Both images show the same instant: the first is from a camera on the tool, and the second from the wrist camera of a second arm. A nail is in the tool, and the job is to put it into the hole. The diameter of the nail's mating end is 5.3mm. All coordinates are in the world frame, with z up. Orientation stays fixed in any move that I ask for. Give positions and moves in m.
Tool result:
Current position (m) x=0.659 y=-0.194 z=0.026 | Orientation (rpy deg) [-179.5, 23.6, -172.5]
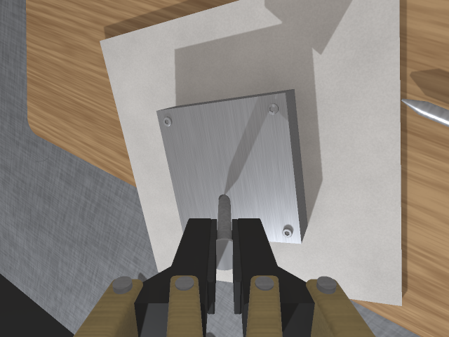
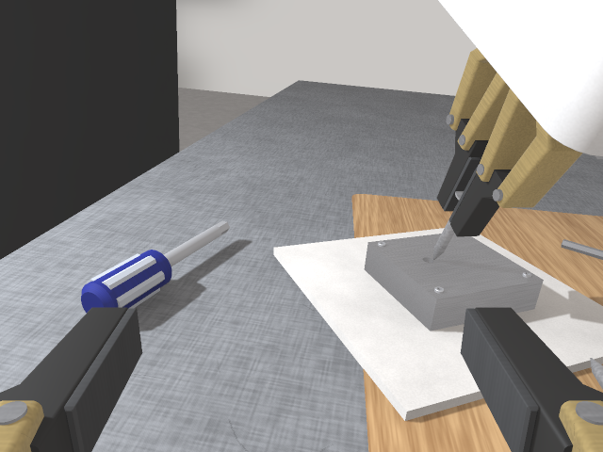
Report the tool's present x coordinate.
0.659 m
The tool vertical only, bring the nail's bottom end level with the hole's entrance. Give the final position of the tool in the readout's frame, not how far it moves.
x=0.659 y=-0.194 z=0.026
